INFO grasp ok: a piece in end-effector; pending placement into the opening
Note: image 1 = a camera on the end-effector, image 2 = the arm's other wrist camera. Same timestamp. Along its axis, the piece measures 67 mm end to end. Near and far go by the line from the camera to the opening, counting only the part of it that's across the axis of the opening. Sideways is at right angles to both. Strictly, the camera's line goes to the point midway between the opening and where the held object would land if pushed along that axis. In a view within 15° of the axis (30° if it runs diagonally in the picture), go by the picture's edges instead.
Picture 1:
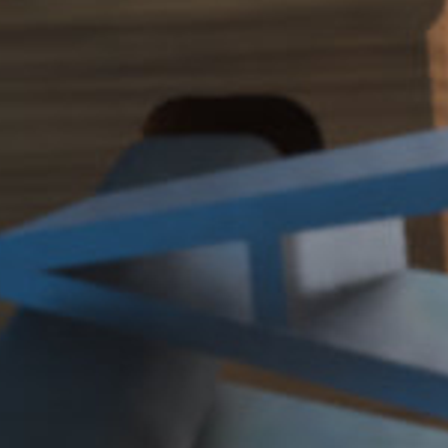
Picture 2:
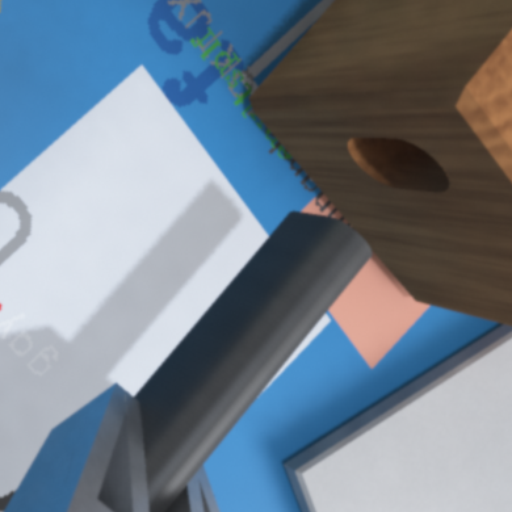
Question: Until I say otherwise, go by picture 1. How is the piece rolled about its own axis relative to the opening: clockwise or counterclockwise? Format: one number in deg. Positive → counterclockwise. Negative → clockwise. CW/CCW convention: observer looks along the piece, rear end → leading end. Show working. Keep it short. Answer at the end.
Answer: Across its leading end, its midline runs from (115, 181) to (287, 178)
Matched to the opening, that would run from (115, 181) to (287, 178)
So it's rolled about 0°
So: 0
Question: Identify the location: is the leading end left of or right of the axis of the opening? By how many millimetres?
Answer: 0.9 mm left
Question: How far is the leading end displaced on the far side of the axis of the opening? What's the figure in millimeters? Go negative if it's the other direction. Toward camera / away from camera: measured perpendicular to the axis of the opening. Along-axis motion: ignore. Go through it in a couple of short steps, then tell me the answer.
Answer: Picture 1: leading end at (200, 179), opening at (230, 147)
Picture 2: leading end at (328, 233), opening at (396, 164)
Let g be the gap along the axis, d the offset away from picture 1's camera, and s the offset to the right in picture 1
s ≈ -0.9 mm
In picture 1 it looks 3.1 mm out along the axis: 0.31 g + 0.95 d + 0.01 s = 3.1
In picture 2 it looks 10.2 mm out along the axis: 0.91 g + 0.36 d - 0.19 s = 10.2
Solving: g = 11.2 mm, d = -0.4 mm
So: -0.4
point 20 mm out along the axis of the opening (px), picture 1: (190, 226)
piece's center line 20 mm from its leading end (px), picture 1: (154, 267)
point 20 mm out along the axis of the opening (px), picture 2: (285, 300)
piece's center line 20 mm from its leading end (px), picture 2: (212, 374)
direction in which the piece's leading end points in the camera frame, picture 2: [0.65, -0.73, 0.21]
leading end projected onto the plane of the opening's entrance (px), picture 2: (389, 159)
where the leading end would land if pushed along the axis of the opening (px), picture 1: (222, 138)
